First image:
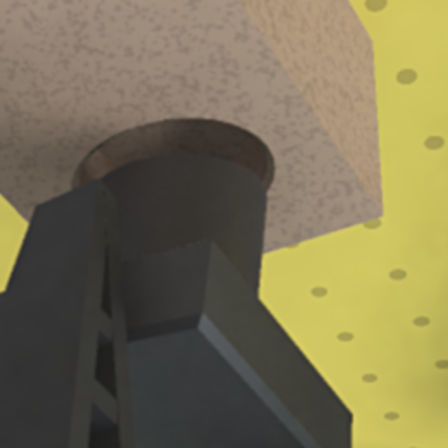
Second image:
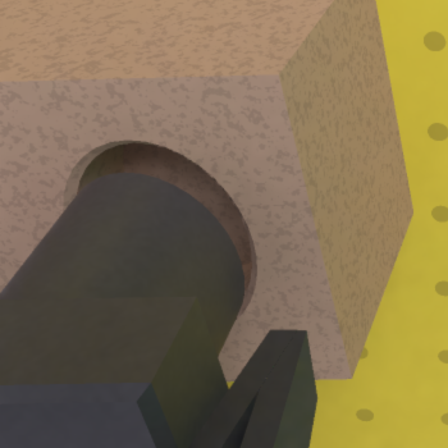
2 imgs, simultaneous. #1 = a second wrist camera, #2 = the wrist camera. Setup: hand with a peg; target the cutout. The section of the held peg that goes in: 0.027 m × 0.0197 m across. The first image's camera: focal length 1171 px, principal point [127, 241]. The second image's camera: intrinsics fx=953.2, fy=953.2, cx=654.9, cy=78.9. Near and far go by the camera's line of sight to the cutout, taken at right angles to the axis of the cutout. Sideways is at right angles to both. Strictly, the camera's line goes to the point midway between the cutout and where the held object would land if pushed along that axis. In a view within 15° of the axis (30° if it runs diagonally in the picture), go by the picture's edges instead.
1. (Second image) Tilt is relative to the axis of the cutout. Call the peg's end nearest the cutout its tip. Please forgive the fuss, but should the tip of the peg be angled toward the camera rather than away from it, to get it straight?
No
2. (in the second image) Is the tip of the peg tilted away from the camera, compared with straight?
No
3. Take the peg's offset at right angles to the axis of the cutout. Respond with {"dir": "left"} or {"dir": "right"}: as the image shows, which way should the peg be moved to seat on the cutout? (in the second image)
{"dir": "left"}
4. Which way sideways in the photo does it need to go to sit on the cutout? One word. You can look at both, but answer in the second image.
left
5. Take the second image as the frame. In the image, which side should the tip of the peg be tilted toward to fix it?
Right
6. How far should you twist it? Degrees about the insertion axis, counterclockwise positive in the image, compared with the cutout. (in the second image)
+2
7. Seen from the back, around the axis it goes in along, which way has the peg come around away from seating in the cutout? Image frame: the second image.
Clockwise
